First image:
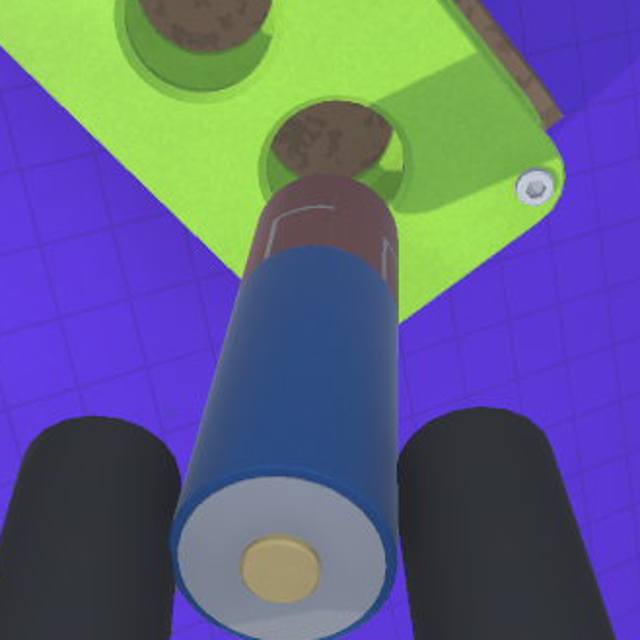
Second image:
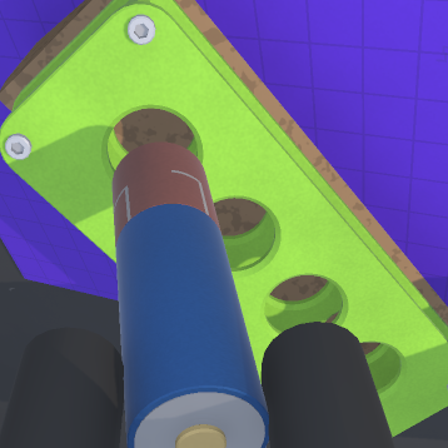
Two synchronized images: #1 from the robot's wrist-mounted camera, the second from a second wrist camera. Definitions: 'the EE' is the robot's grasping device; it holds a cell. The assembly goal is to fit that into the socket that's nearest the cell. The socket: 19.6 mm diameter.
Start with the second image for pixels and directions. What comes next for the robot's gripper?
Tilt the cell's rear end 6 deg left and 3 deg closer to the camera, pivoting on its tip. Move the cell 1.9 mm left and 1.9 mm farther from the camera. Then push it straight in.
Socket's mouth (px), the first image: [335, 171]
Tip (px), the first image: [326, 241]
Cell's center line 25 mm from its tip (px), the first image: [314, 331]
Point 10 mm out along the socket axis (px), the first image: [339, 201]
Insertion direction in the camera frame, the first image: [-0.02, -0.57, 0.82]
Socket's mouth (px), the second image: [152, 154]
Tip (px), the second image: [159, 184]
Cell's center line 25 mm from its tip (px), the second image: [171, 258]
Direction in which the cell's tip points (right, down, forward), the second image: [-0.12, -0.63, 0.77]
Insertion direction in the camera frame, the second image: [-0.02, -0.58, 0.81]
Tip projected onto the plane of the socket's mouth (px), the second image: [161, 147]
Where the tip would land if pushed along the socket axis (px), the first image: [321, 182]
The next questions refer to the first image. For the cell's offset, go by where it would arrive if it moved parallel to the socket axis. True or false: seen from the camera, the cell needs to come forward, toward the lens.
True
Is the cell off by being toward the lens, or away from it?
Away from the lens, 1.4 mm.
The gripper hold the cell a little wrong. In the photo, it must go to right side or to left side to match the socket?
Right side
